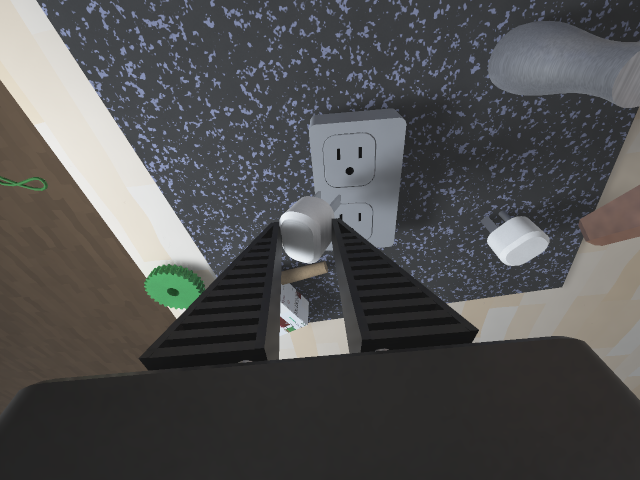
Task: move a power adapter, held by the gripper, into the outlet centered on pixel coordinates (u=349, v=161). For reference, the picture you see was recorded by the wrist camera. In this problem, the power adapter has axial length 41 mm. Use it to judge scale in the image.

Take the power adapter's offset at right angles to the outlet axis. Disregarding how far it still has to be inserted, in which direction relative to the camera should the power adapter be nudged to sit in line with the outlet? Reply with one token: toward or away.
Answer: toward

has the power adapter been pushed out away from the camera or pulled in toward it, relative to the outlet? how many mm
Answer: pushed out away from the camera, 19.3 mm

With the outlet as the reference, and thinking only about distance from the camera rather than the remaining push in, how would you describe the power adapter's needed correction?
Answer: Closer to the camera

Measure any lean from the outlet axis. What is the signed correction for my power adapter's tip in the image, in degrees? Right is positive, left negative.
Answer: -23.9°

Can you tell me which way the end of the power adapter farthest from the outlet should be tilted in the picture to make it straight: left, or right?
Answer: Right

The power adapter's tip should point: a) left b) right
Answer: a

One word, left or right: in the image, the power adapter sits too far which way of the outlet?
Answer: left

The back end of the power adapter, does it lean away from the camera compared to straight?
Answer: No

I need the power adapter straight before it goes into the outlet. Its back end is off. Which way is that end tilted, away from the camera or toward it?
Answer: Toward the camera.

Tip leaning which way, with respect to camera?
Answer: Away from the camera.
